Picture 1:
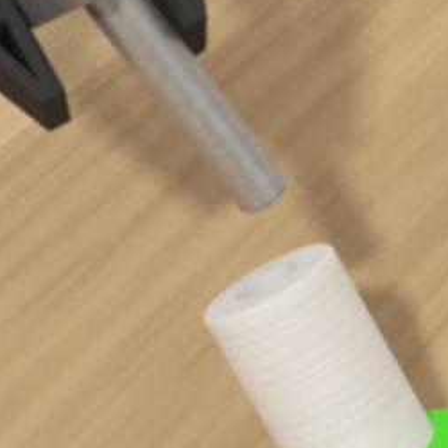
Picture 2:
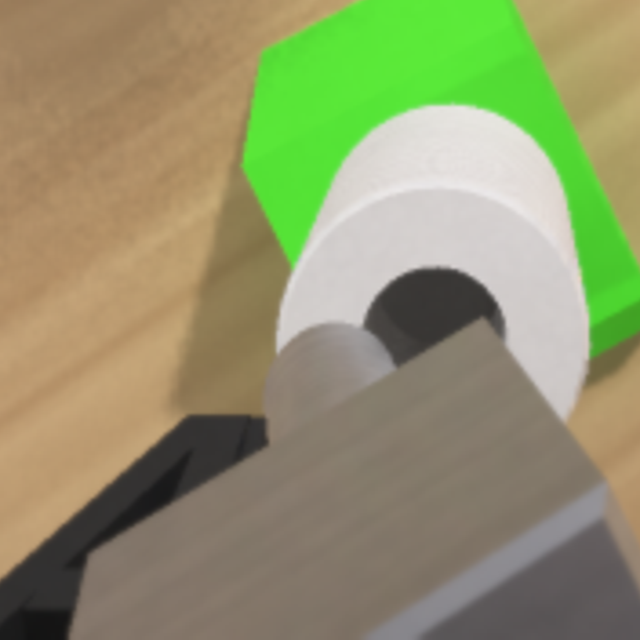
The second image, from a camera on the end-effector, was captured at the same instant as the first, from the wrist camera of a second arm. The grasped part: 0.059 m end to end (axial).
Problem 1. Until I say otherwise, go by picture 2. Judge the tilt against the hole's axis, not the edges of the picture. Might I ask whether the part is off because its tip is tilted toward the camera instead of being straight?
No
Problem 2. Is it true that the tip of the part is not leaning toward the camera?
Yes
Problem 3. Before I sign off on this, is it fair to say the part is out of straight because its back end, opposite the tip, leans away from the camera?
No
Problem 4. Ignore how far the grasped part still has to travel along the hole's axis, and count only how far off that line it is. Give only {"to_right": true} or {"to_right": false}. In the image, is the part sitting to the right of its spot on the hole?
{"to_right": false}
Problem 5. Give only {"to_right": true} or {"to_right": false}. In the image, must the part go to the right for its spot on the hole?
{"to_right": true}
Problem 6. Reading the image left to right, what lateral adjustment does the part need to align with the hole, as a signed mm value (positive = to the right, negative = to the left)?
+5.6 mm
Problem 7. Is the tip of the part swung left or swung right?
It's swung left.
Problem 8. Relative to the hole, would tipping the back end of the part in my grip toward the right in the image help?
No
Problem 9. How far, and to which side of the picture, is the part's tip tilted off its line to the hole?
7° to the left
